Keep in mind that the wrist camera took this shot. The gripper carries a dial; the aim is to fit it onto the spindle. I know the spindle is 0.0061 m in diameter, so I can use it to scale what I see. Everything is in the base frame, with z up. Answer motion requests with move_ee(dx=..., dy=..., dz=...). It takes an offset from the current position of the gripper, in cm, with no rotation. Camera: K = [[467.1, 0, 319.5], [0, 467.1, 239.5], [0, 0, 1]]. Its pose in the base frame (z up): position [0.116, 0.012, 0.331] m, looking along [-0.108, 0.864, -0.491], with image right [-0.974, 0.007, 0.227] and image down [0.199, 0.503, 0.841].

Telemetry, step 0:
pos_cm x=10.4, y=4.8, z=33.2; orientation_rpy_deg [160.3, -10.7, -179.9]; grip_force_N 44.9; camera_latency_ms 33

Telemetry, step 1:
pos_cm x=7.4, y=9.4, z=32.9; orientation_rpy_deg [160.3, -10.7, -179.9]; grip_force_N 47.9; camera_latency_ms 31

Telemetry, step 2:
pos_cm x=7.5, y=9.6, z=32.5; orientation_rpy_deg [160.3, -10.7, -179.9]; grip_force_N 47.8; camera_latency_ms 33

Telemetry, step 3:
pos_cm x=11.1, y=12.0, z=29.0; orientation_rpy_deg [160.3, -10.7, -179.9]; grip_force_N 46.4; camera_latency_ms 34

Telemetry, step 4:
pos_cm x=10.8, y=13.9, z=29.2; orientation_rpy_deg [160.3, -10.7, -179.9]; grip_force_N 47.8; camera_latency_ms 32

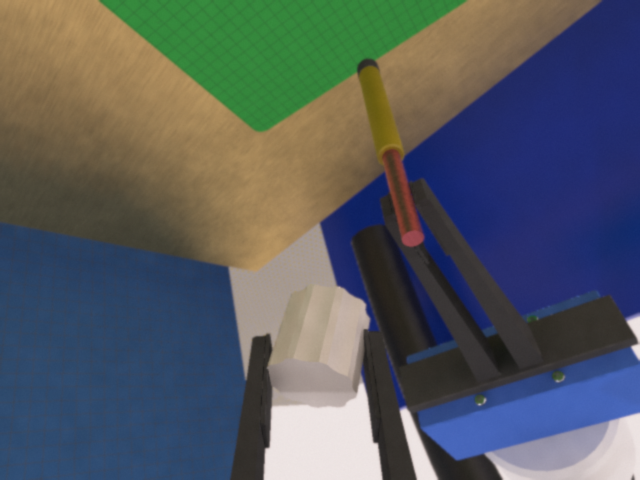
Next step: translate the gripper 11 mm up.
move_ee(dx=0.0, dy=0.0, dz=1.1)

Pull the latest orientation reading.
[160.3, -10.7, -179.9]

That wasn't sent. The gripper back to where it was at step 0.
move_ee(dx=-0.4, dy=-9.1, dz=4.0)
